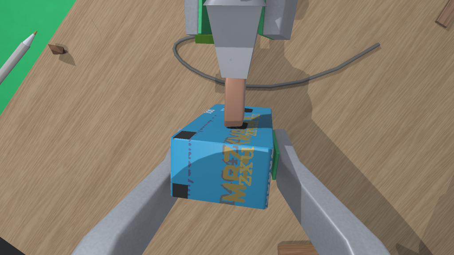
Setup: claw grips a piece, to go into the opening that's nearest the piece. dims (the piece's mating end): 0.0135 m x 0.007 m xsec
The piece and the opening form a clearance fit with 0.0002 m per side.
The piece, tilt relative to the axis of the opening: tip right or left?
right

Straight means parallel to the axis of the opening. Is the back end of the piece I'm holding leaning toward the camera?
Yes.

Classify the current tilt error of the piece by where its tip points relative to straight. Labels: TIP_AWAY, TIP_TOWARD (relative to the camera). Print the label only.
TIP_AWAY

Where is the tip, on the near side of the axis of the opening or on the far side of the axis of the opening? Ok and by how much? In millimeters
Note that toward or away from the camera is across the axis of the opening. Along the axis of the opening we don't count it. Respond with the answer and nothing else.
0 mm
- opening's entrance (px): x=238, y=125
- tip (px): x=234, y=120
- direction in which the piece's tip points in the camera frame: [-0.02, 0.91, 0.42]
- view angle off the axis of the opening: 76 degrees
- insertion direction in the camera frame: [-0.05, 0.97, 0.25]
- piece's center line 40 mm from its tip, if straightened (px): x=241, y=15
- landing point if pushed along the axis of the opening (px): x=234, y=124
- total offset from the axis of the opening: 2 mm
